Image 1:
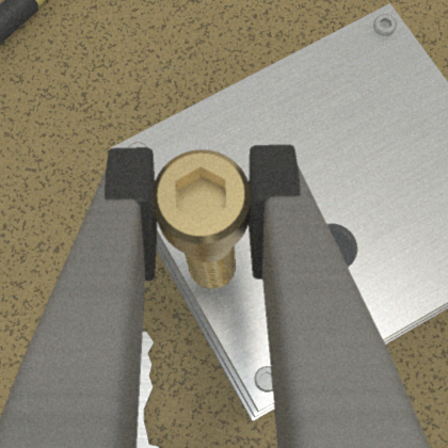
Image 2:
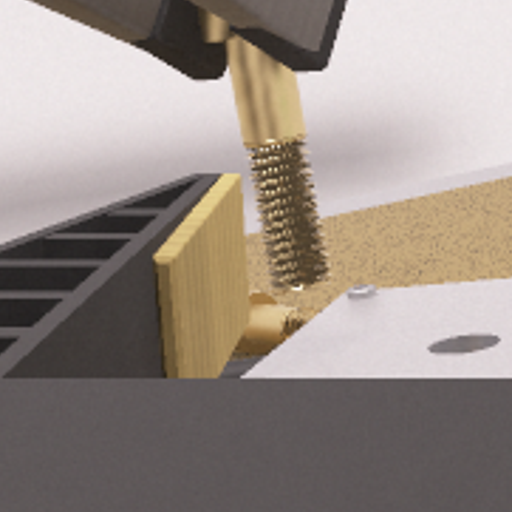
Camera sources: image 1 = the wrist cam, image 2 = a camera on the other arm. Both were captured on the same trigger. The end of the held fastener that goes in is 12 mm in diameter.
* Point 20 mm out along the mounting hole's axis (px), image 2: (449, 232)
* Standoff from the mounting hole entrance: 11.0 mm

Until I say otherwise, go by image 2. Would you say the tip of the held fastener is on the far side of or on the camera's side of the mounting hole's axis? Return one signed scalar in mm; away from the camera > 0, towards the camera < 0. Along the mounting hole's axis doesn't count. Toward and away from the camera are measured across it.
+17.1

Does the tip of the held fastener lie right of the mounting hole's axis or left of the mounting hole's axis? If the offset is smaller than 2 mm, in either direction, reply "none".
Left

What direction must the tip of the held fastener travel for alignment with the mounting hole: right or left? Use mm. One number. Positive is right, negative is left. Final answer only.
+27.4
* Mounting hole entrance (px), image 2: (464, 344)

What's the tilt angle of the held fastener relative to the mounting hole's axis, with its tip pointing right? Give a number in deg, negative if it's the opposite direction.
+1.7
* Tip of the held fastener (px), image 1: (212, 266)
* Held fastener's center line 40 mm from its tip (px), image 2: (262, 69)
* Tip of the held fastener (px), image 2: (301, 286)
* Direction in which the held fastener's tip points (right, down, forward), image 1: [0.08, 0.34, 0.94]
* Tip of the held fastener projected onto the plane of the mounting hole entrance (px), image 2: (310, 344)
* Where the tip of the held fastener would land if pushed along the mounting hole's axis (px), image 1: (211, 276)
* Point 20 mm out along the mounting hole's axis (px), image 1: (343, 225)
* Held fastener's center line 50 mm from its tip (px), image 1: (202, 205)

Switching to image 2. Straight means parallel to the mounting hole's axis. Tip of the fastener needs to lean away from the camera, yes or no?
Yes

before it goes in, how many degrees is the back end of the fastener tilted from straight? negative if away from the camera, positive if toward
-1.6°
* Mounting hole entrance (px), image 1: (332, 247)
